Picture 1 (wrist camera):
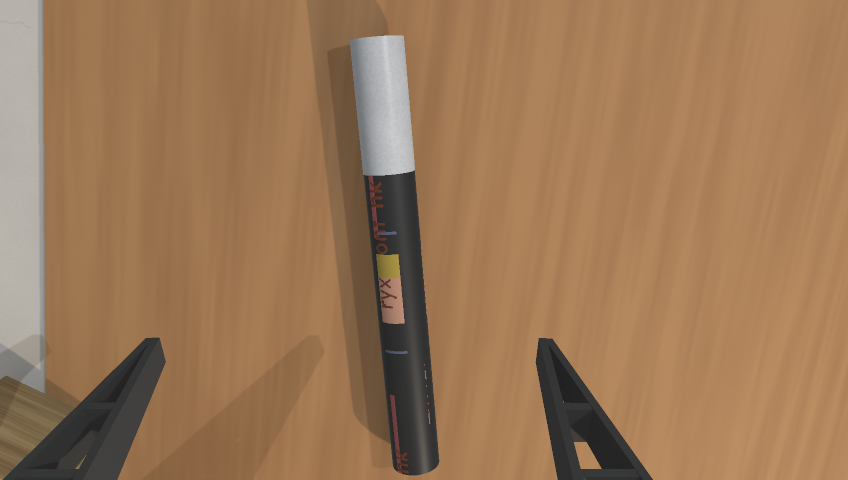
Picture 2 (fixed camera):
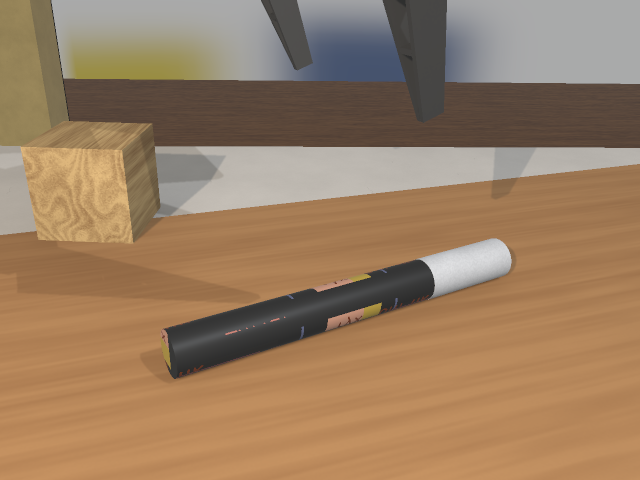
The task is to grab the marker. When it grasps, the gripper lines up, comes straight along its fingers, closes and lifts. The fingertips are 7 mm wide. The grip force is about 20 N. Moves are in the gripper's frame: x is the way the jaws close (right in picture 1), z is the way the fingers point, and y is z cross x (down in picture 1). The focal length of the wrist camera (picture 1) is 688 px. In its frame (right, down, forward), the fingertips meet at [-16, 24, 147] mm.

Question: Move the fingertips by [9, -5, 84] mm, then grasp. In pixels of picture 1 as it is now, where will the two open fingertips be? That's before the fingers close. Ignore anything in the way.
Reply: [273, 158] and [528, 158]

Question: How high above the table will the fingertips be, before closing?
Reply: 5 mm

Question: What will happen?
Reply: It's held firmly, and lifts cleanly.

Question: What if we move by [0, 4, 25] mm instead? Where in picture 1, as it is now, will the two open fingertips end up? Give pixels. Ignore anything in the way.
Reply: [198, 294] and [520, 294]

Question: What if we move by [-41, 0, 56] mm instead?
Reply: [80, 215] and [364, 216]

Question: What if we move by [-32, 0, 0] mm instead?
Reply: [13, 349] and [388, 350]

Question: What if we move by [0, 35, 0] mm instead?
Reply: [191, 458] and [523, 458]

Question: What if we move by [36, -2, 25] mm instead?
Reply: [341, 276] and [669, 276]
